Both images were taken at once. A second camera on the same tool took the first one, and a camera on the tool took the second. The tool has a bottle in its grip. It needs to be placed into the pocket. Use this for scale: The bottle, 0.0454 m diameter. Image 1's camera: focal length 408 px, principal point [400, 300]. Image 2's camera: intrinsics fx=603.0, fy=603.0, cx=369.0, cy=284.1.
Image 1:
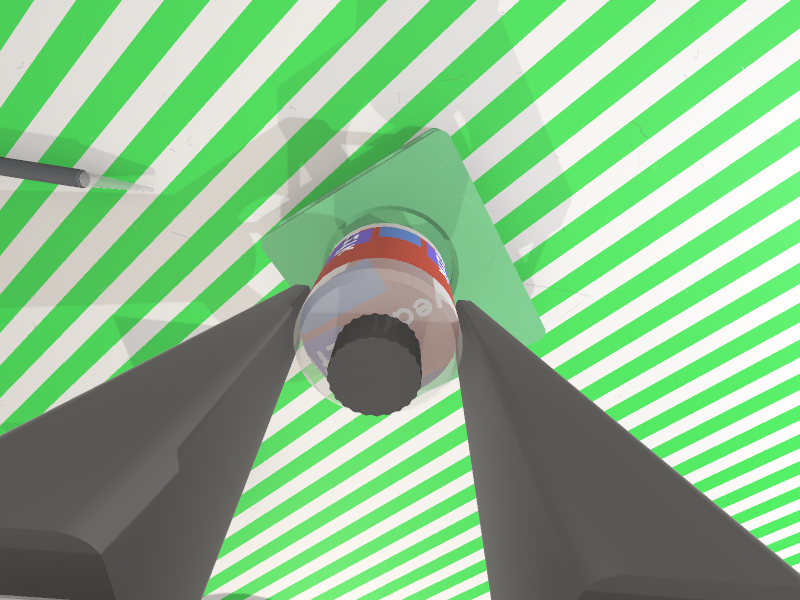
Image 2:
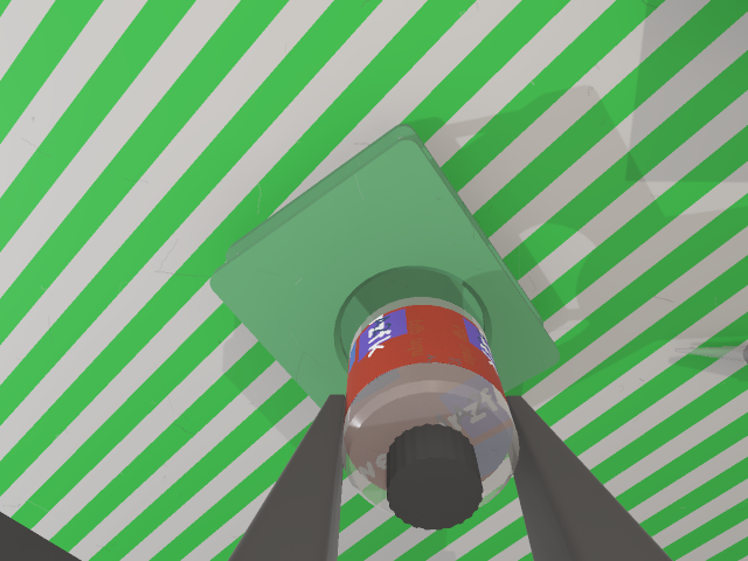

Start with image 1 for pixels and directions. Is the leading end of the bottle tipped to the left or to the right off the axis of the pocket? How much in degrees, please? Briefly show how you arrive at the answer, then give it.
Leading end at [386, 281]
50 mm back along its center line: [377, 352]
If it were straight, that would be at [377, 352]
The difference has a component of 0.2 px to the left
At about 3.8 px/mm, that's 0.2 / 3.8 = 0.1 mm
Its tail end leans asin(0.1 / 50) = 0° that way
Answer: 0°
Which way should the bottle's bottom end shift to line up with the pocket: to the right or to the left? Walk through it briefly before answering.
Leading end at [386, 281], pocket at [390, 273]
Gap along the axis ≈ 10.3 mm
Pushed straight in, it lands at [387, 271]
Its miss has a component of 3.9 px to the left
Scale that way ≈ 2.51 px/mm
Offset = 3.9 / 2.51 = 1.6 mm
Answer: Right
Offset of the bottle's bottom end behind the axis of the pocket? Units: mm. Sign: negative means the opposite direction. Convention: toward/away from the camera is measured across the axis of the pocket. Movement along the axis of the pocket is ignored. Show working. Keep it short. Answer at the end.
Image 1: leading end at [386, 281], pocket at [390, 273]
Image 2: leading end at [418, 356], pocket at [412, 338]
Let g be the gap along the axis, d the offset away from image 1's camera, and s the offset to the right in image 1
s ≈ -1.5 mm
In image 1 it looks 2.9 mm out along the axis: 0.36 g + 0.93 d + 0.01 s = 2.9
In image 2 it looks 6.0 mm out along the axis: 0.5 g - 0.86 d - 0.11 s = 6.0
Solving: g = 10.2 mm, d = -0.8 mm
Answer: -0.8
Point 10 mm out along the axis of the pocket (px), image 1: [389, 283]
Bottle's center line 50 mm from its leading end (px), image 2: [430, 460]
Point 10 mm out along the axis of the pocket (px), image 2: [414, 353]
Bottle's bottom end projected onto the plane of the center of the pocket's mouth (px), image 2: [417, 340]
